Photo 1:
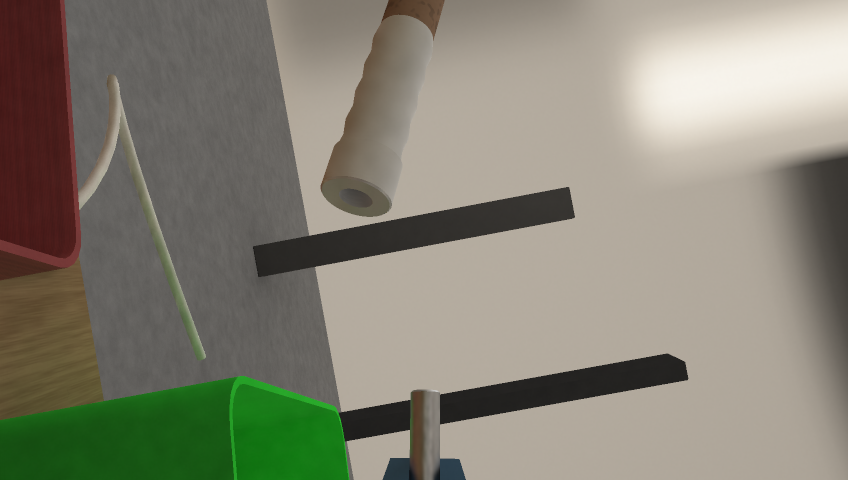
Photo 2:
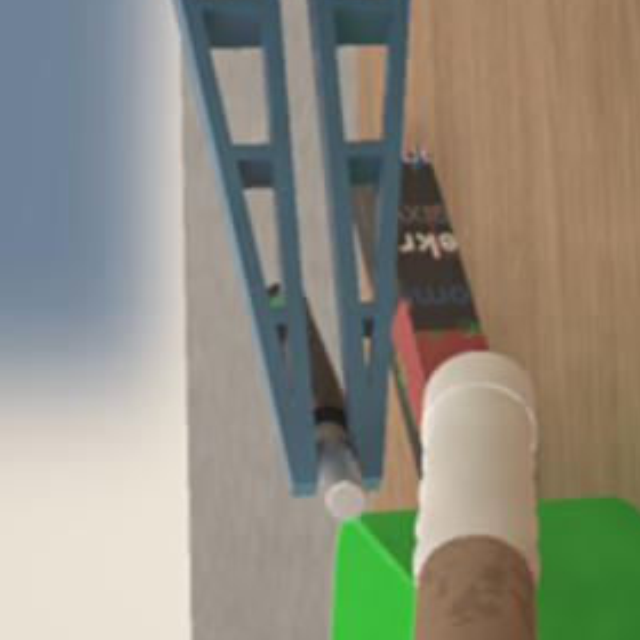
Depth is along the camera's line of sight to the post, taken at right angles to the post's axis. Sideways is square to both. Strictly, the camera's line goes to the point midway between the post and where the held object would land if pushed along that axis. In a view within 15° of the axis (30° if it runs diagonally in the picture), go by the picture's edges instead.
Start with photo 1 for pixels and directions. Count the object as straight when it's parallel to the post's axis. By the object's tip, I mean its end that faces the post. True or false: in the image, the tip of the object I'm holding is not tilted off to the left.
False
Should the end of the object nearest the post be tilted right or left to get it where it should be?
right
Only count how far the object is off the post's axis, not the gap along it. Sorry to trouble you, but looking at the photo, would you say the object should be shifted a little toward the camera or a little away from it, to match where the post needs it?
away
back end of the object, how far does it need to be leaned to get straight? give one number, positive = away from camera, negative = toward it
-8.8°
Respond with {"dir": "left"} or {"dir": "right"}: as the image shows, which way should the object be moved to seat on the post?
{"dir": "right"}
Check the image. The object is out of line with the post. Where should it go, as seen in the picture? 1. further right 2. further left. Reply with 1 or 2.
1
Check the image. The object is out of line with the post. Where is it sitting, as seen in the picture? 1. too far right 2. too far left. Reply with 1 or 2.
2
